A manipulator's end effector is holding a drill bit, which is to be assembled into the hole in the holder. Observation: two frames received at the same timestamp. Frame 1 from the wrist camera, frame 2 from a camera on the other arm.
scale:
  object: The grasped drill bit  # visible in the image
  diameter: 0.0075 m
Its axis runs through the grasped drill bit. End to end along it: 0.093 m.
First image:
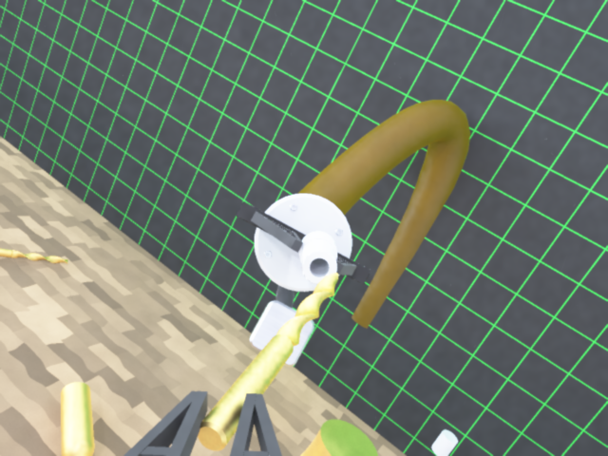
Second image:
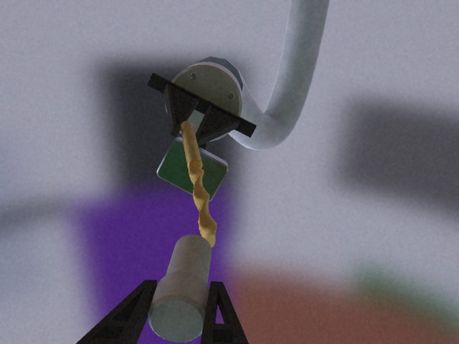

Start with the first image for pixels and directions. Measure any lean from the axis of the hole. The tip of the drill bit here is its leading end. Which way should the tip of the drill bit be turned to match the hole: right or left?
Left
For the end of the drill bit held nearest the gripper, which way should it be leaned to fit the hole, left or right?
right
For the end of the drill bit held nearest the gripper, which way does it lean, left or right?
left
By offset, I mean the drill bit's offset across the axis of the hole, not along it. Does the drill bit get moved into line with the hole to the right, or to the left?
left
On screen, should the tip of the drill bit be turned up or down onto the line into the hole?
down
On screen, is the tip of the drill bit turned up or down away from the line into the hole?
up
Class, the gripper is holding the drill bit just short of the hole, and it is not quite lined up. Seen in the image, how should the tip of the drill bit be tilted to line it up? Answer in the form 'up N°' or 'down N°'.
down 7°
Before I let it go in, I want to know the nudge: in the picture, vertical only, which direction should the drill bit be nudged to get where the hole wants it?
Up
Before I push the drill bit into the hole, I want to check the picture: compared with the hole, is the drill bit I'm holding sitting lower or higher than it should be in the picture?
lower
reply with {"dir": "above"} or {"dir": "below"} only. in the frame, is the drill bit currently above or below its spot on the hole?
{"dir": "below"}
